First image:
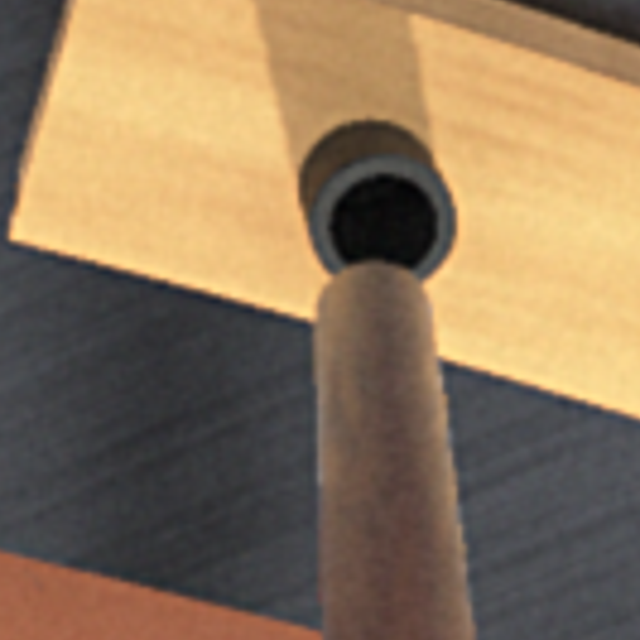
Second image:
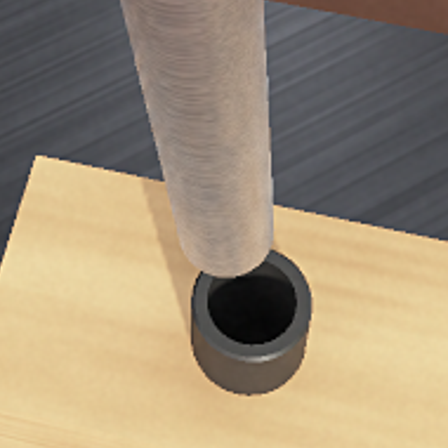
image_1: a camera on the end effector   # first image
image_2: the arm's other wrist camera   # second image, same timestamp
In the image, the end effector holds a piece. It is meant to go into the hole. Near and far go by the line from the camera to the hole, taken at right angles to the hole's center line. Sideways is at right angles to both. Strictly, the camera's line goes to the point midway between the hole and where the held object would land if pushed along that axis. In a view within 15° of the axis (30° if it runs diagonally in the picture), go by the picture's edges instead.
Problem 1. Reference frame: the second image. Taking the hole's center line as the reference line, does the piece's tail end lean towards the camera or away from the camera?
Towards

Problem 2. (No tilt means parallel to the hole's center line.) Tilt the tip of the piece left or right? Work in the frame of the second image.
Left

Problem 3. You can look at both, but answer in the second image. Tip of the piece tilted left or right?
Right

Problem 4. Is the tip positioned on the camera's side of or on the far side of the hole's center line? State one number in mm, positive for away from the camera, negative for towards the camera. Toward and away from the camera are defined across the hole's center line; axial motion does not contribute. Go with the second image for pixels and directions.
-1

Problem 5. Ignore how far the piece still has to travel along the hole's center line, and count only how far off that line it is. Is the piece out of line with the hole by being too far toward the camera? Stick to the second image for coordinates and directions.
Yes

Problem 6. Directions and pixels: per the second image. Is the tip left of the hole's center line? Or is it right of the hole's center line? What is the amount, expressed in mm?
3 mm left

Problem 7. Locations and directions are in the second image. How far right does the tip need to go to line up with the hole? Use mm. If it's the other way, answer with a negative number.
3

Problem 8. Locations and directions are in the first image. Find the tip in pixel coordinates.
[373, 315]

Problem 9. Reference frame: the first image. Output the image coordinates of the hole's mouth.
[383, 226]

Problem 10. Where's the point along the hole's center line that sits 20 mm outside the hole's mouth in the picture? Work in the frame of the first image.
[412, 301]

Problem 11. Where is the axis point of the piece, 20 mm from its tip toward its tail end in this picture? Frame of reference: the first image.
[383, 438]

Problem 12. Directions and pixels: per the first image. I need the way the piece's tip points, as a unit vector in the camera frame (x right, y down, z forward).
[0.08, -0.65, 0.76]

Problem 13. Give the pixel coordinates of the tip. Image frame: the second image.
[226, 230]

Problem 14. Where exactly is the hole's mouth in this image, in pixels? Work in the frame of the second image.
[251, 300]

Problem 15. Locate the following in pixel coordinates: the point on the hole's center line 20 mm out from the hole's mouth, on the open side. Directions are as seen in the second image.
[258, 229]

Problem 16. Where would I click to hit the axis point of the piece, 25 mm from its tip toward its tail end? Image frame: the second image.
[213, 143]

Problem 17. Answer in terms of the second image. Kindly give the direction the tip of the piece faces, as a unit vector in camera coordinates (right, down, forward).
[0.08, 0.47, 0.88]

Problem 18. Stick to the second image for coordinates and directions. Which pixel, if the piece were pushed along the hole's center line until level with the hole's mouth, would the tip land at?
[222, 307]

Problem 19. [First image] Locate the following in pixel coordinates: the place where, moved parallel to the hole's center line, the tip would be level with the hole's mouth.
[346, 232]
